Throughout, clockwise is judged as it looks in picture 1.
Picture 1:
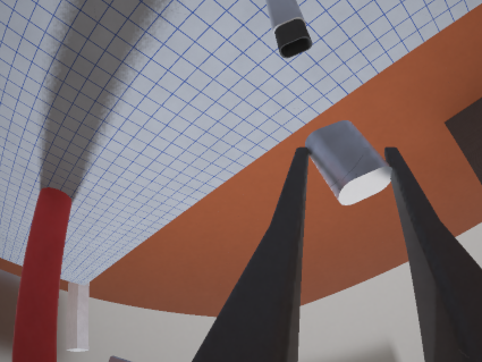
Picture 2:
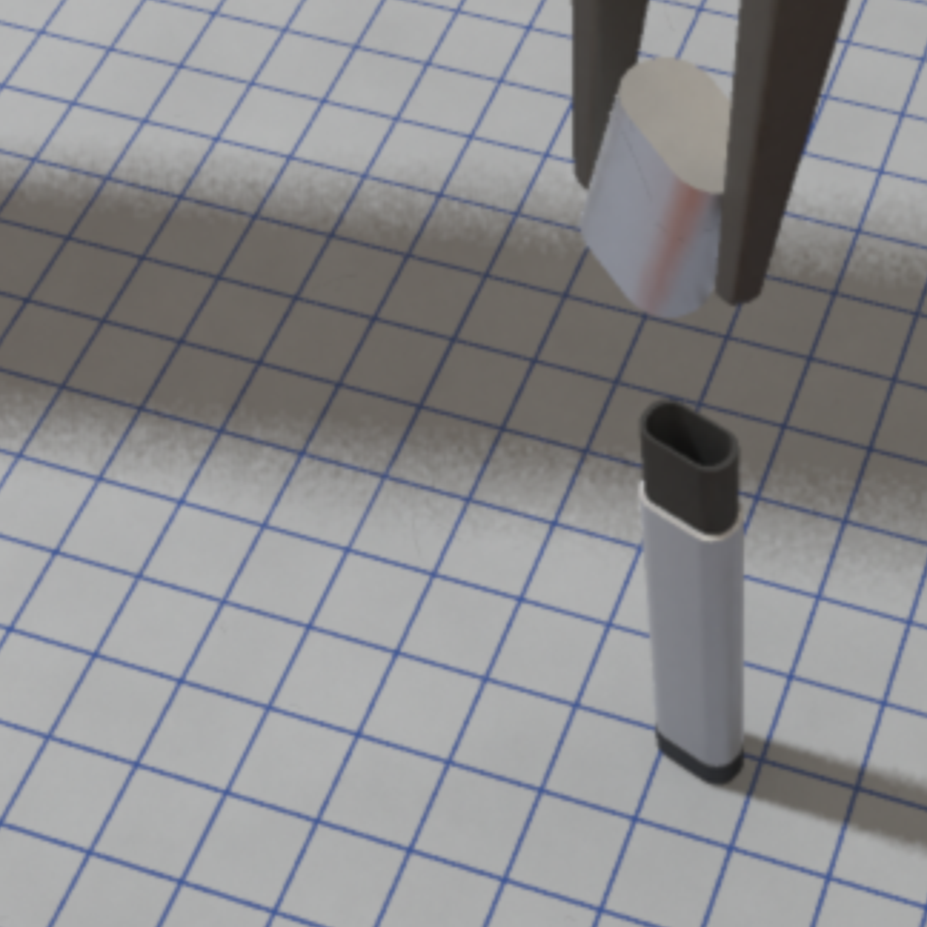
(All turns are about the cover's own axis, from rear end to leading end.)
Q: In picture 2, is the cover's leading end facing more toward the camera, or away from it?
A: away
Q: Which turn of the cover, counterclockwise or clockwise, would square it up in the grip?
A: clockwise
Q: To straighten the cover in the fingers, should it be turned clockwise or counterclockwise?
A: clockwise
